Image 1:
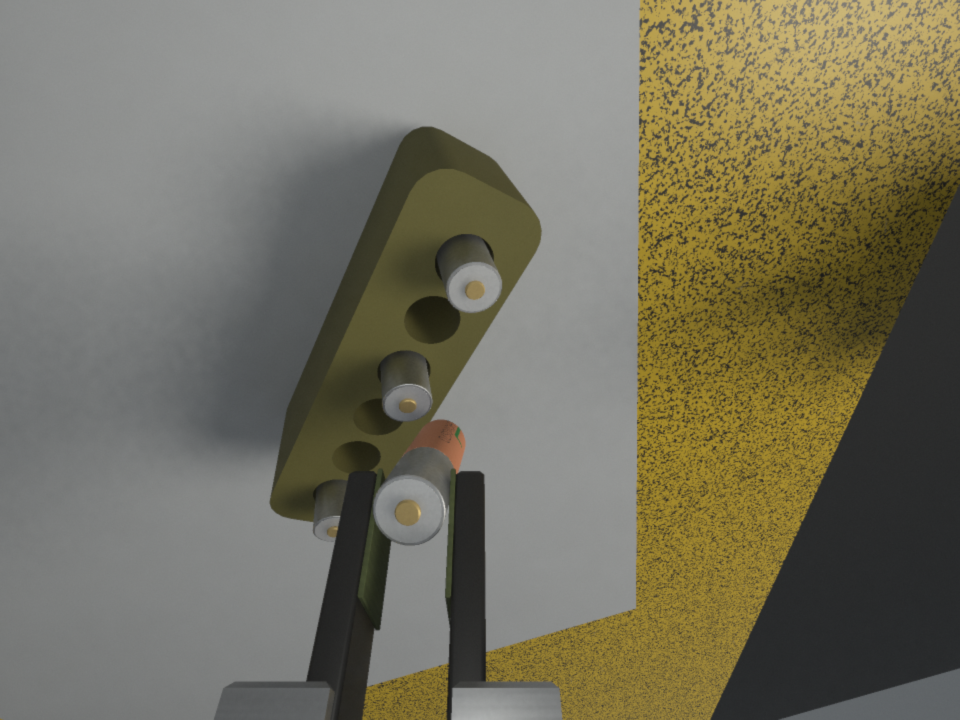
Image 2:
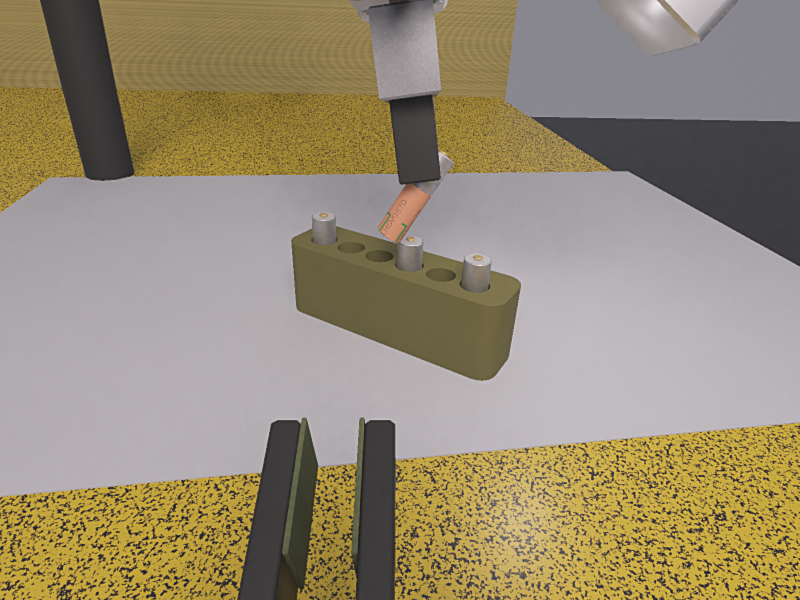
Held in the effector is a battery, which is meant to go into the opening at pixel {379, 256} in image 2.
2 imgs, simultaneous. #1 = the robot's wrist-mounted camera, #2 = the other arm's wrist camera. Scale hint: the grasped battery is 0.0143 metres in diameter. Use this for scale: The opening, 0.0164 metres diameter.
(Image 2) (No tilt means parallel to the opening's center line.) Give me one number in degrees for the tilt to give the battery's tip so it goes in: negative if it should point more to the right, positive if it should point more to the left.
-32.2°
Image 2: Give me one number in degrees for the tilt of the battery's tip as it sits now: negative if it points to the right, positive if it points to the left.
+32.2°
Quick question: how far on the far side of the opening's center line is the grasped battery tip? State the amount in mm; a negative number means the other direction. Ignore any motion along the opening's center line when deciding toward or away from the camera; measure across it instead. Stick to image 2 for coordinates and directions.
-18.7
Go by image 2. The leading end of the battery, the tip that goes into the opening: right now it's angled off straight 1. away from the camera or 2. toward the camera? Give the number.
2
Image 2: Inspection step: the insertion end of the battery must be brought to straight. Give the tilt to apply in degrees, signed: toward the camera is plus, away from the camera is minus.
-11.6°
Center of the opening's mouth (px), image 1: x=379, y=417
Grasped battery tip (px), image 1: x=441, y=442
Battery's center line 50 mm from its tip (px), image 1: x=408, y=511
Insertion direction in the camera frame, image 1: [-0.18, -0.59, 0.79]
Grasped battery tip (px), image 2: x=388, y=235
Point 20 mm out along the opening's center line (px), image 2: x=379, y=223
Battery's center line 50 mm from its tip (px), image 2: x=442, y=154
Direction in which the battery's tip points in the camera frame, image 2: [-0.56, 0.79, 0.25]
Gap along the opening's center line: 20.6 mm
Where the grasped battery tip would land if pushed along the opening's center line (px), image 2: x=387, y=270
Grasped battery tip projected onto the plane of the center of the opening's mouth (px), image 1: x=433, y=397
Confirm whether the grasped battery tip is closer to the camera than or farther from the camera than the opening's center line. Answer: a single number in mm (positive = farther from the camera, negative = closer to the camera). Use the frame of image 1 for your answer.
-6.0
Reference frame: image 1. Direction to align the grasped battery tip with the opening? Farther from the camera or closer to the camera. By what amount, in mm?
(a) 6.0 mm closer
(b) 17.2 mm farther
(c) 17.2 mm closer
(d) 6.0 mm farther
d
